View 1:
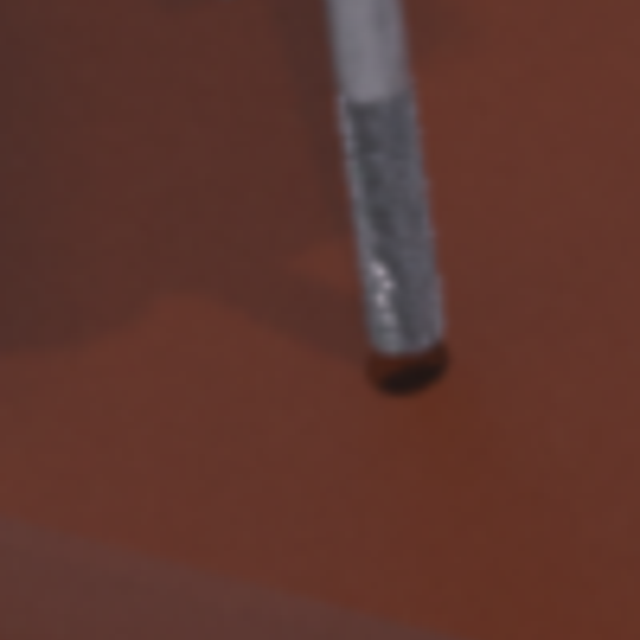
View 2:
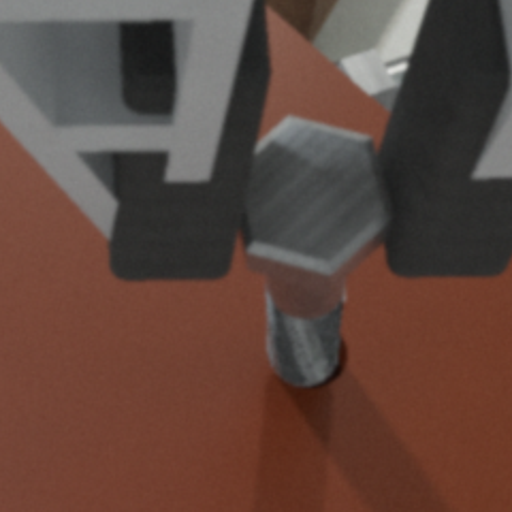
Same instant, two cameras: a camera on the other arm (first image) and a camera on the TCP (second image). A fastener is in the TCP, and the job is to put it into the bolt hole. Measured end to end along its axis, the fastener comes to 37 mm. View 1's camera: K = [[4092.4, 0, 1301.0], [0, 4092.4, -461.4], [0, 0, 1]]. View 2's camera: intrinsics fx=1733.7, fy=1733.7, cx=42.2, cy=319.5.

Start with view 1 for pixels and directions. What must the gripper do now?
Tilt the fastener's back end 4.6° left and 14.4° toward the camera, pivoting on its lower end. Move the fastener 1 mm toward the camera. Then slide it straight in.
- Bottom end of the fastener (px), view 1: x=407, y=335
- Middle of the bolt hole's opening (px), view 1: x=407, y=364
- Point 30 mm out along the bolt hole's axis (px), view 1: x=332, y=40
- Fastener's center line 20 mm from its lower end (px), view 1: x=373, y=75
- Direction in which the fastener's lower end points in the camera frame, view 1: [0.04, 0.93, 0.36]
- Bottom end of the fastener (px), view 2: x=303, y=353
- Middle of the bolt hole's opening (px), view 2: x=308, y=352
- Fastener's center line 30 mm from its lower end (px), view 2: x=307, y=229
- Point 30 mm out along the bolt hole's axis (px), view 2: x=374, y=119
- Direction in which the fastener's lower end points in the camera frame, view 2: [0.13, 0.25, 0.96]
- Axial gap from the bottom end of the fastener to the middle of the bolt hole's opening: 2 mm
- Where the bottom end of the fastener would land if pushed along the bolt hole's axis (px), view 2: x=300, y=364
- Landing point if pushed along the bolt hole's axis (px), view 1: x=411, y=352

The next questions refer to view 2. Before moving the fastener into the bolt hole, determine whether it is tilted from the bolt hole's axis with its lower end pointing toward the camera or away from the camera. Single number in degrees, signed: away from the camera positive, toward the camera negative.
+14.8

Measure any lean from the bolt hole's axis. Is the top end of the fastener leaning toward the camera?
Yes
